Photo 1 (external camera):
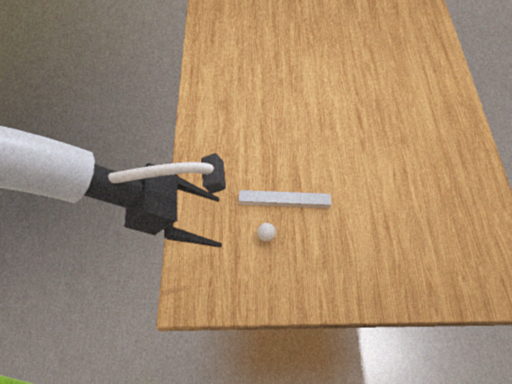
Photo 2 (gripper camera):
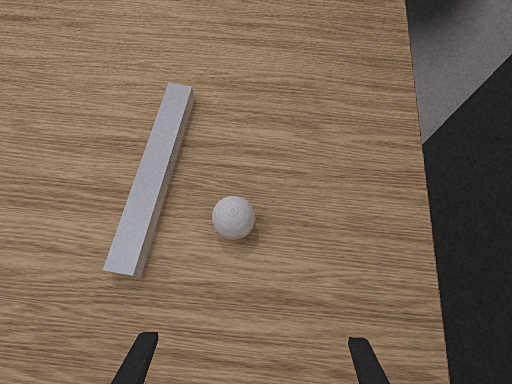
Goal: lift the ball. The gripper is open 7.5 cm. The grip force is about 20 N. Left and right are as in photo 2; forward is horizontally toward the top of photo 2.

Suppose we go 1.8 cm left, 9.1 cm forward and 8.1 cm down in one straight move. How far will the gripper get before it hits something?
All the way
